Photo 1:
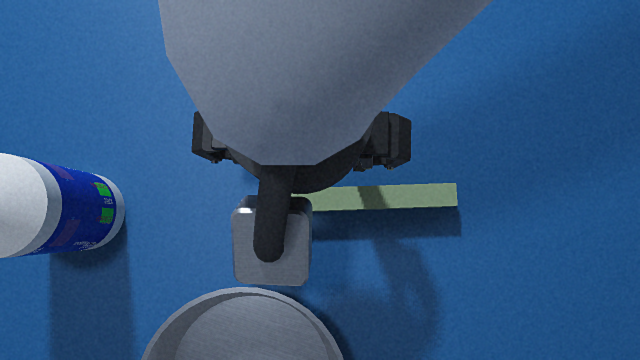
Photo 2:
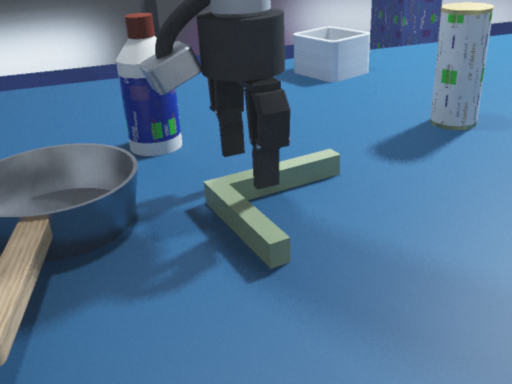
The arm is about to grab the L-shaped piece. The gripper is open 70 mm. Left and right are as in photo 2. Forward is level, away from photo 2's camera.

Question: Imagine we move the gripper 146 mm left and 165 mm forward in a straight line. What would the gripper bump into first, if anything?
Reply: The bottle
